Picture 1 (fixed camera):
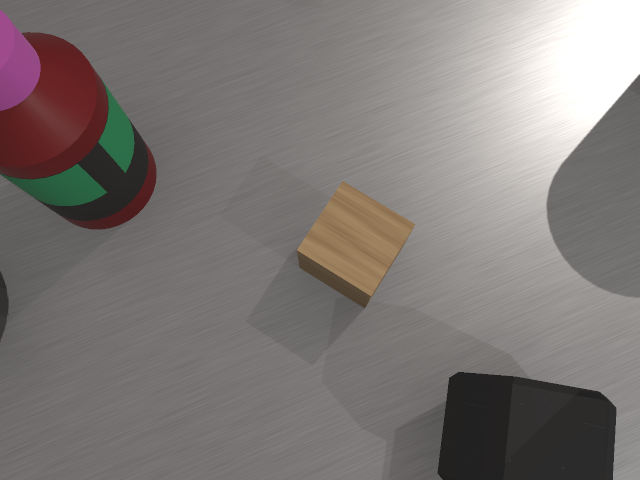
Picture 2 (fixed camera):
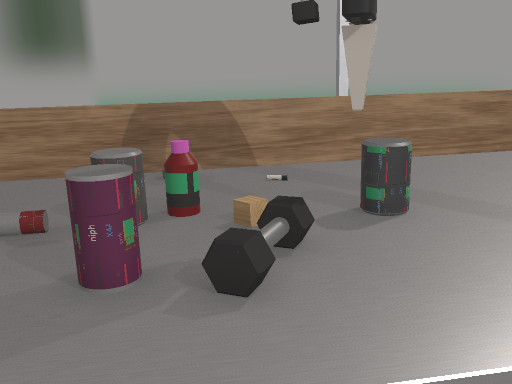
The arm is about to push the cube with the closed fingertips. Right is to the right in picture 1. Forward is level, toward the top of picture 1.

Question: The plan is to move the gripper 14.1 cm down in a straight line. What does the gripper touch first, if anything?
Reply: Nothing
